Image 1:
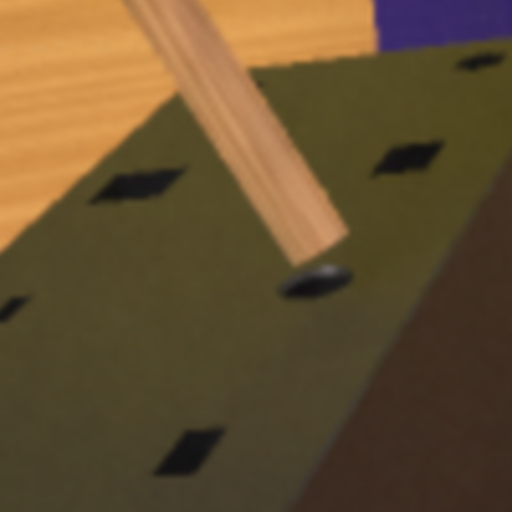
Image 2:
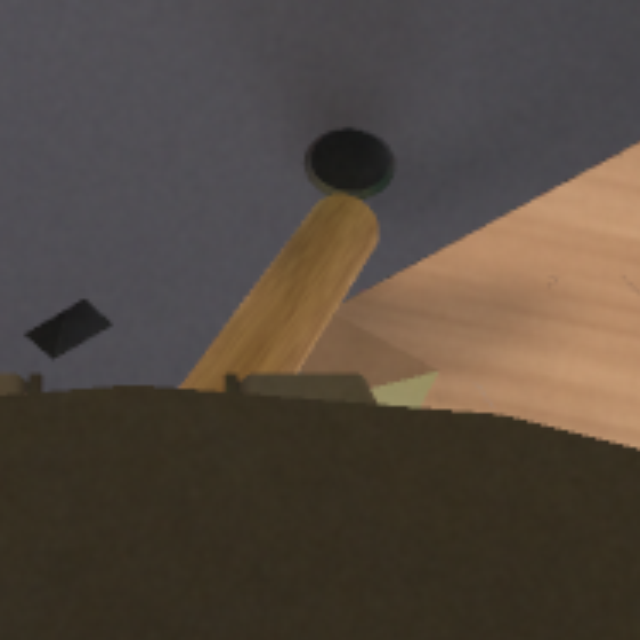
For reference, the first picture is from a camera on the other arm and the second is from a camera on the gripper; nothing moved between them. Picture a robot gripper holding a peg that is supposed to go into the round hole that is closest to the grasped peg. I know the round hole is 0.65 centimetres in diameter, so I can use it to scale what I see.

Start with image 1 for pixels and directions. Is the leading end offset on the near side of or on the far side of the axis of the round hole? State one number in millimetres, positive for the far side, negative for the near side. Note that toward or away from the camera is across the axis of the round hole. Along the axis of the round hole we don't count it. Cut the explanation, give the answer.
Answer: -2.9
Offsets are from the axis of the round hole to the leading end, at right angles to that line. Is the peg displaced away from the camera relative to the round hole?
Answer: No
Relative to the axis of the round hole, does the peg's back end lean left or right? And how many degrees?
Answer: left, 18.4°
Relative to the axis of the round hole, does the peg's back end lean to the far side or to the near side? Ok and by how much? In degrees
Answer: far side, 12.4°
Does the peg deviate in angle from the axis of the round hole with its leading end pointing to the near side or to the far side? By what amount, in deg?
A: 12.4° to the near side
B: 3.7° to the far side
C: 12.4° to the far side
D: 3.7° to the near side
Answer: A
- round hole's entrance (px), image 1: (315, 283)
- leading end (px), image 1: (319, 247)
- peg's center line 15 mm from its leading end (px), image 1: (231, 109)
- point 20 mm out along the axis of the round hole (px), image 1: (264, 84)
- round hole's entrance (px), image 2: (349, 164)
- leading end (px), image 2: (342, 229)
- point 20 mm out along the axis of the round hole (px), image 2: (336, 330)
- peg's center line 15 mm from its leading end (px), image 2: (296, 296)
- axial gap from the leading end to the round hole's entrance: 4.5 mm
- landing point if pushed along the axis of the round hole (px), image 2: (345, 194)
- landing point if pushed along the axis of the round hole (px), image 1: (330, 291)
